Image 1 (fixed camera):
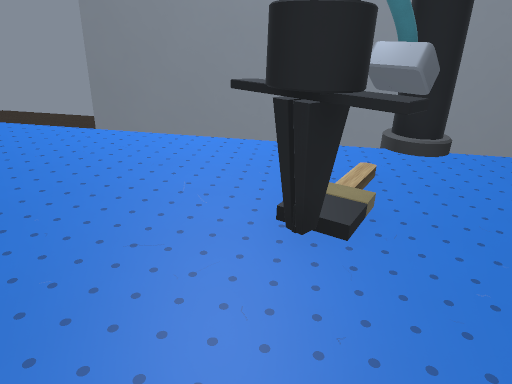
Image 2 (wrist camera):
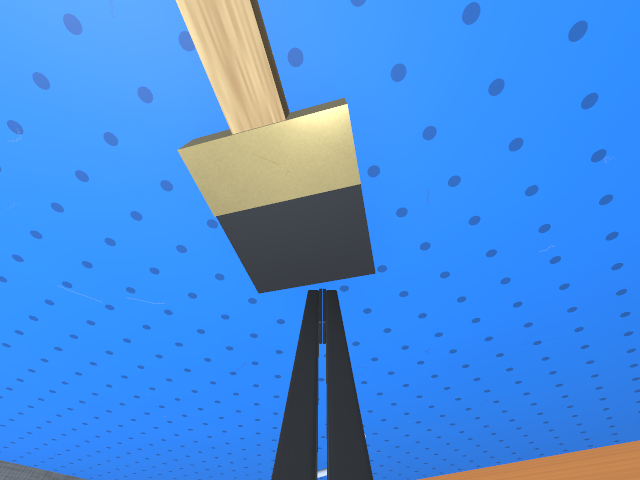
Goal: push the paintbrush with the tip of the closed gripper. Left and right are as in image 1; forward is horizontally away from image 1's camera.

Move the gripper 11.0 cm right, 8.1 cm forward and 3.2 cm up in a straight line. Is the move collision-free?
No
